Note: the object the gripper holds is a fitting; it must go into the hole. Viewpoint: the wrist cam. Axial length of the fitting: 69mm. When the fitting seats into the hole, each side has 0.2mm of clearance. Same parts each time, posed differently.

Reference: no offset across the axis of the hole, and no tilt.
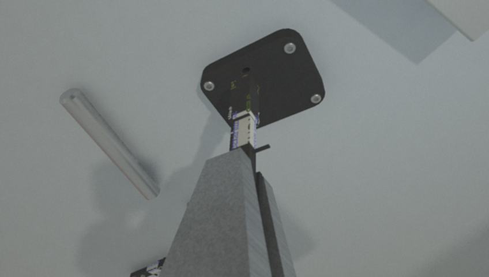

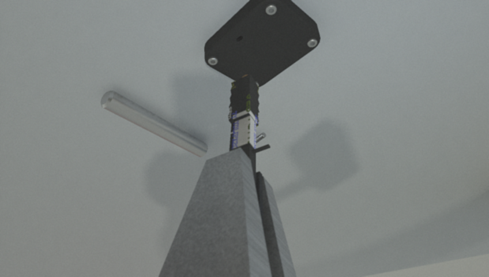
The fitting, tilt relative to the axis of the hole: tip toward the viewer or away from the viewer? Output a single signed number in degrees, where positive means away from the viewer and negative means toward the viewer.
15

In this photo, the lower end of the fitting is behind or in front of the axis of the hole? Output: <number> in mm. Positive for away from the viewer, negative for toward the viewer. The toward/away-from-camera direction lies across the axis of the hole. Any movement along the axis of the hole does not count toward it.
-2.3

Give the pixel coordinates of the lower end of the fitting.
(245, 76)

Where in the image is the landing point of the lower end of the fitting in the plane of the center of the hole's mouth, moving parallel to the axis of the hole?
(241, 35)

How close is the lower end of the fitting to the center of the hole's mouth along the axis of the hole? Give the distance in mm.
26.3 mm

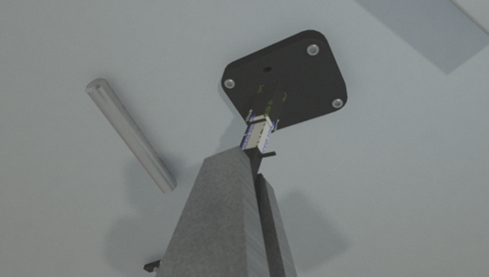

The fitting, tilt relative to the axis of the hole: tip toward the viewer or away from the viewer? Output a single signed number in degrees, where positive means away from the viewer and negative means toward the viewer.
0

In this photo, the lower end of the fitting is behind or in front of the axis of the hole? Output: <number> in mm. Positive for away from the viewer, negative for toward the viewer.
2.5

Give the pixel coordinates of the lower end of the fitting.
(275, 83)

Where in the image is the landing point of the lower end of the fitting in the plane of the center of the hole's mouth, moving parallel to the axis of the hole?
(276, 76)

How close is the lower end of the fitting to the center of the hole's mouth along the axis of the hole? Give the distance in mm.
5.6 mm

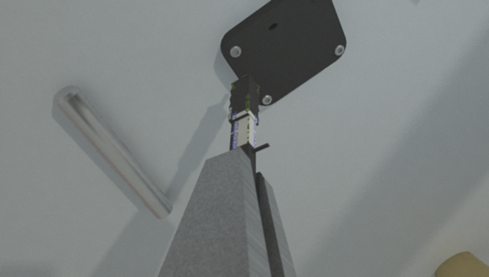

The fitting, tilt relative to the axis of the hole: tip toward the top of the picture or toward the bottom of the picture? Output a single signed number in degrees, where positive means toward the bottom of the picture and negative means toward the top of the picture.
-7

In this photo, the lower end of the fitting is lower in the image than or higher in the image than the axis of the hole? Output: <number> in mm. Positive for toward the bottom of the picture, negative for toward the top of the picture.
19.3

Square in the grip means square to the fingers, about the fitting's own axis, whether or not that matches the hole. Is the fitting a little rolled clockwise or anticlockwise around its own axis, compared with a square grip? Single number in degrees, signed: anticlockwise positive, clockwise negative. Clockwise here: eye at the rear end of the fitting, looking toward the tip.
3

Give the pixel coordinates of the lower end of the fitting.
(245, 76)

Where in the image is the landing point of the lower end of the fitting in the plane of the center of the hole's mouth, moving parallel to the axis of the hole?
(242, 73)

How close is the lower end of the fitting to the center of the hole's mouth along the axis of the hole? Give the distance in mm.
3.9 mm

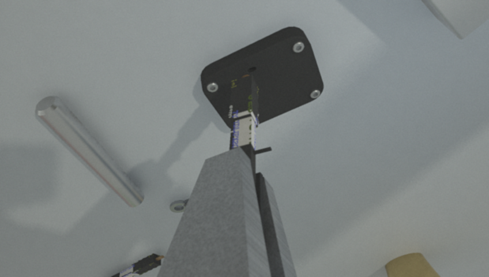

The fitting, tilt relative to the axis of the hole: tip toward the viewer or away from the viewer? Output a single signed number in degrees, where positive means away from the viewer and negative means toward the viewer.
7

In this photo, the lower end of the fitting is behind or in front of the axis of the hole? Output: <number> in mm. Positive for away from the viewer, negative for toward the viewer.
1.3

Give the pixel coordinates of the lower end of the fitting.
(245, 76)

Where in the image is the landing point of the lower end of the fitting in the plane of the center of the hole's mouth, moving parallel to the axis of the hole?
(244, 74)

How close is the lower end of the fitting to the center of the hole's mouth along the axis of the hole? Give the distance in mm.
1.6 mm

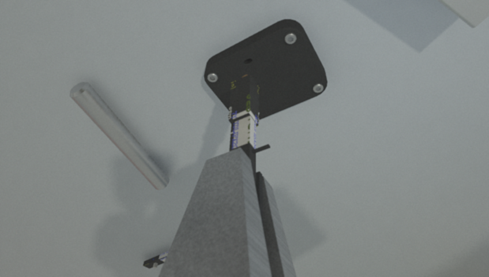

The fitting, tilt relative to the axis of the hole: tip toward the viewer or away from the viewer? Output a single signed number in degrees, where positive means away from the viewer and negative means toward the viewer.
2

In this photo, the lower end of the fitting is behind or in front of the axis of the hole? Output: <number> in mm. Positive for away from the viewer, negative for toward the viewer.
1.2

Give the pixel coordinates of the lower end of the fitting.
(245, 76)

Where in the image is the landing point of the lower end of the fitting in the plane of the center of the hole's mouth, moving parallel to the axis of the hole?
(246, 63)

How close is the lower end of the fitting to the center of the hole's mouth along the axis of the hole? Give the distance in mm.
10.4 mm

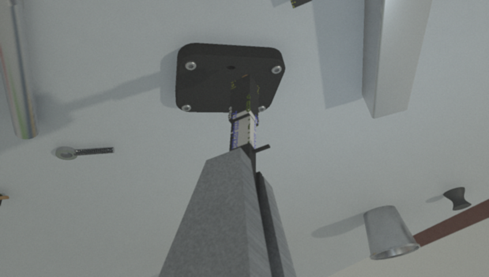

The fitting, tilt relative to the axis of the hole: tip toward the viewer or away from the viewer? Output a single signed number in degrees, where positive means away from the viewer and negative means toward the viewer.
14

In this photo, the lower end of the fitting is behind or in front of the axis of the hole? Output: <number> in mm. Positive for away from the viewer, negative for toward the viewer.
-4.6

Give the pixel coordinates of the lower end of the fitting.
(245, 76)

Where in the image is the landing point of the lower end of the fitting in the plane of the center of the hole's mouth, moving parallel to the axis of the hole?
(241, 58)

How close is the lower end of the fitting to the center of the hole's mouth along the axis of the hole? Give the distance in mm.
11.4 mm

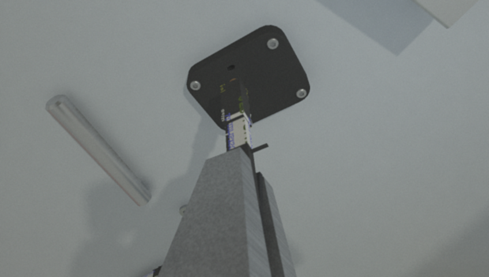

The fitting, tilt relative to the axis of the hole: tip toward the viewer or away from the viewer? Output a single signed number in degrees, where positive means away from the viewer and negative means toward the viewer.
0

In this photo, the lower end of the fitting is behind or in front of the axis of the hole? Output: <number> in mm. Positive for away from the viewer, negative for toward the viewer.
1.8

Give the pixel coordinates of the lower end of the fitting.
(233, 80)

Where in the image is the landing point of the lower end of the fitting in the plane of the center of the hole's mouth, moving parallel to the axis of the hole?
(233, 71)

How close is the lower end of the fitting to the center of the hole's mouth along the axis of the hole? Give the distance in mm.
7.8 mm
